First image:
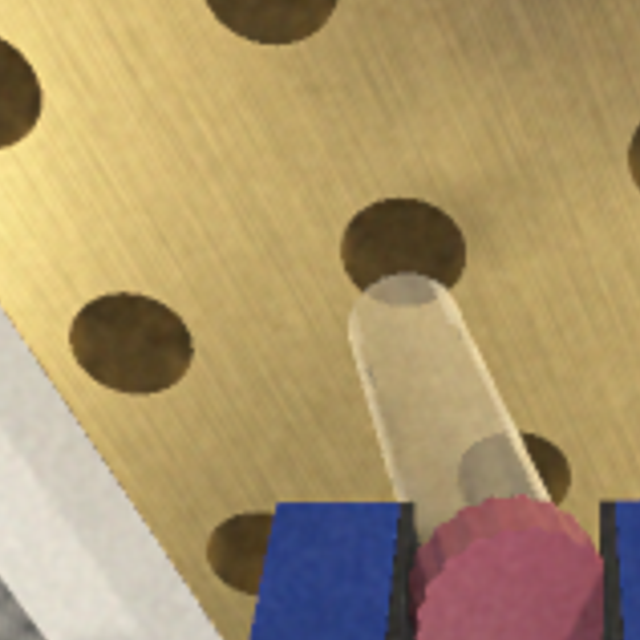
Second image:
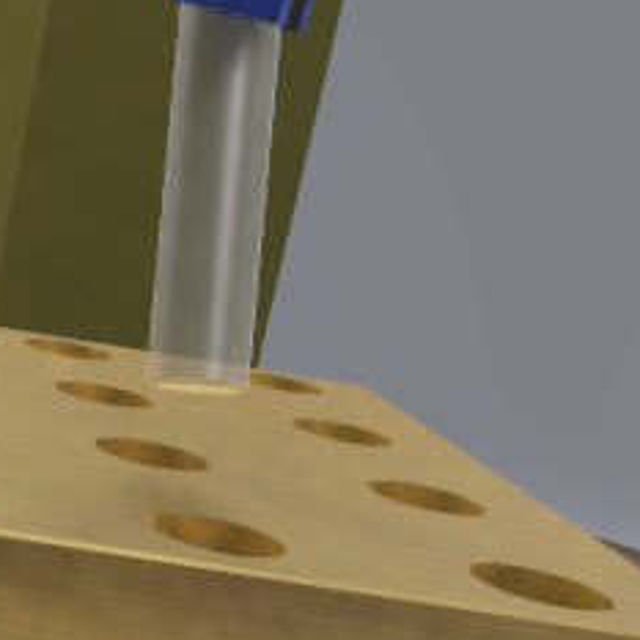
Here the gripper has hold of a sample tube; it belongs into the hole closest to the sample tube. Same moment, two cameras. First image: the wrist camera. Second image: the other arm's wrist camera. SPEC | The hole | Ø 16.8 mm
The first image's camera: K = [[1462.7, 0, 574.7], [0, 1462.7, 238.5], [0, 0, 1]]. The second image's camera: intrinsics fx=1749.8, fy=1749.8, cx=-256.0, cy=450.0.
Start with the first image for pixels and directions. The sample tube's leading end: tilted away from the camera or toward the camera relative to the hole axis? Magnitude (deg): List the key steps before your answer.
Leading end at [402, 322]
50 mm back along its center line: [480, 523]
If it were straight, that would be at [363, 597]
The difference has a component of 74.2 px toward the camera
At about 7.85 px/mm, that's 74.2 / 7.85 = 9.5 mm
Its rear end leans asin(9.5 / 50) = 11° that way, so its leading end points away from the camera
=> Away, 11°
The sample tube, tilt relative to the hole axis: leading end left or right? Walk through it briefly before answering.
Leading end at [402, 322]
50 mm back along its center line: [480, 523]
If it were straight, that would be at [363, 597]
The difference has a component of 104.0 px right
At about 10.27 px/mm, that's 104.0 / 10.27 = 10.1 mm
Its rear end leans asin(10.1 / 50) = 12° that way, so its leading end points left
=> Left
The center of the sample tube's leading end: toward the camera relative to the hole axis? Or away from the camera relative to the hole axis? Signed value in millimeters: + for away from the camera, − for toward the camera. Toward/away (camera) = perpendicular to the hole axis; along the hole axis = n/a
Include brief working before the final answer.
The first image: leading end at [402, 322], hole at [403, 253]
The second image: leading end at [196, 388], hole at [151, 453]
Let g be the gap along the axis, d the offset away from the first image's camera, and s the offset to the right in the first image
s ≈ 1.2 mm
In the first image it looks 8.8 mm out along the axis: 0.5 g + 0.86 d - 0.01 s = 8.8
In the second image it looks 10.4 mm out along the axis: 0.98 g - 0.06 d + 0.2 s = 10.4
Solving: g = 10.6 mm, d = 4.1 mm
=> 4.1
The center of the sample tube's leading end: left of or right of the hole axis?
Right
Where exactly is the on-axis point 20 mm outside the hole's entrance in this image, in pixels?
[390, 335]
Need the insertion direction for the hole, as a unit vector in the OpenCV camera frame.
[-0.03, -0.49, 0.87]
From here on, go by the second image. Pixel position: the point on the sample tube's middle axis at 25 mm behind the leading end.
[212, 215]
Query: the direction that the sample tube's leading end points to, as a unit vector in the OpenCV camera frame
[-0.10, 0.99, -0.03]
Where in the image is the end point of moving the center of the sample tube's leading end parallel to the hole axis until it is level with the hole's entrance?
[180, 459]
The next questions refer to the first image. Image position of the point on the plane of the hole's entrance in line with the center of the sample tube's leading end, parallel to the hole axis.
[408, 279]
